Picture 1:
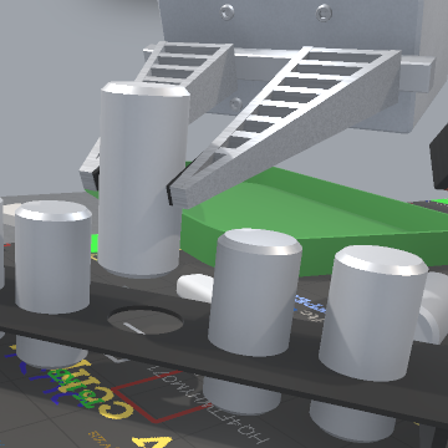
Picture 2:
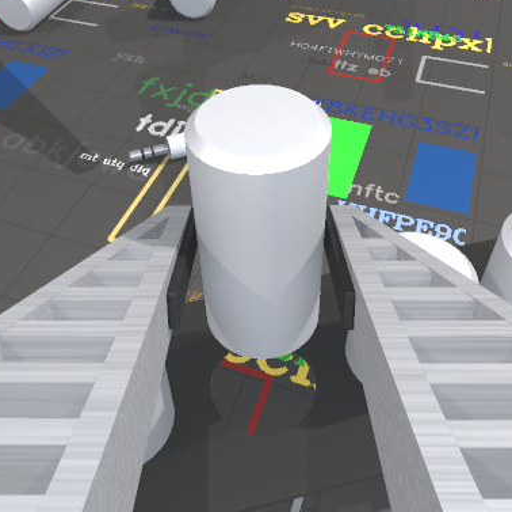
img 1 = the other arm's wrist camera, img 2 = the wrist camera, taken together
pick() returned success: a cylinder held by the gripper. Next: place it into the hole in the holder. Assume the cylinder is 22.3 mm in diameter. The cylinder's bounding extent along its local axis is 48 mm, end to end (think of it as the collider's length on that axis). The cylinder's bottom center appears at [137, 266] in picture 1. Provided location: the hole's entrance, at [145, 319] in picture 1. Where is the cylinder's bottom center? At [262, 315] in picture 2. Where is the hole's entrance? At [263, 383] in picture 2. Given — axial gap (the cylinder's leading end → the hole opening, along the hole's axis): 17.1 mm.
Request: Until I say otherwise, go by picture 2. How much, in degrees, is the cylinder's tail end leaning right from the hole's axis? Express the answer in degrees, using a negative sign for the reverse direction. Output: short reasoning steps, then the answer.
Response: Bottom at [262, 315]
30 mm back along its center line: [259, 206]
If it were straight, that would be at [262, 211]
The difference has a component of 2.9 px left
At about 5.94 px/mm, that's 2.9 / 5.94 = 0.5 mm
Its tail end leans asin(0.5 / 30) = 1° that way, so its bottom points right
Final answer: -1
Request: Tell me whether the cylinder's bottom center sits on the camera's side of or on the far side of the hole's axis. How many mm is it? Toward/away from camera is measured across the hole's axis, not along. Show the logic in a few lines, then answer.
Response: Picture 2: bottom at [262, 315], hole at [263, 383]
Picture 1: bottom at [137, 266], hole at [145, 319]
Let g be the gap along the axis, d the offset away from picture 2's camera, and s the offset to the right in picture 2
s ≈ -0.1 mm
In picture 2 it looks 13.0 mm out along the axis: 0.48 g + 0.88 d = 13.0
In picture 1 it looks 14.2 mm out along the axis: 0.93 g - 0.3 d + 0.21 s = 14.2
Solving: g = 17.1 mm, d = 5.5 mm
Final answer: 5.5 mm to the far side
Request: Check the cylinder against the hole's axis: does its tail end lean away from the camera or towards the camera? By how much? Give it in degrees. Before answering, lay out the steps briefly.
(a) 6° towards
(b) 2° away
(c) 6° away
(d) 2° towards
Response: Bottom at [262, 315]
30 mm back along its center line: [259, 206]
If it were straight, that would be at [262, 211]
The difference has a component of 5.1 px away from the camera
At about 4.23 px/mm, that's 5.1 / 4.23 = 1.2 mm
Its tail end leans asin(1.2 / 30) = 2° that way, so its bottom points towards the camera
Final answer: b
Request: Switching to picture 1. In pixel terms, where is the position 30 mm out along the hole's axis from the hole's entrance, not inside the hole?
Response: [151, 218]
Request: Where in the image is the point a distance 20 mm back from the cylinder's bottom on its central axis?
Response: [141, 195]
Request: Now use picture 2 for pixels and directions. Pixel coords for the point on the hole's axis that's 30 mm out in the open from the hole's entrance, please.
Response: [263, 299]
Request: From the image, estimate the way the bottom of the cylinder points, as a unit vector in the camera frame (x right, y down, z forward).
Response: [0.04, 0.76, 0.65]
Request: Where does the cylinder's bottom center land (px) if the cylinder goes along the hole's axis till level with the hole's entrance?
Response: [262, 360]
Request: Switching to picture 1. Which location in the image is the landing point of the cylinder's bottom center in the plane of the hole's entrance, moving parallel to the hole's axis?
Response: [134, 324]
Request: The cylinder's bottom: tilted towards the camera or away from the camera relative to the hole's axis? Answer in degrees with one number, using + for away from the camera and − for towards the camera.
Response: 2
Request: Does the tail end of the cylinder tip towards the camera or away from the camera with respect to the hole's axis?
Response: towards
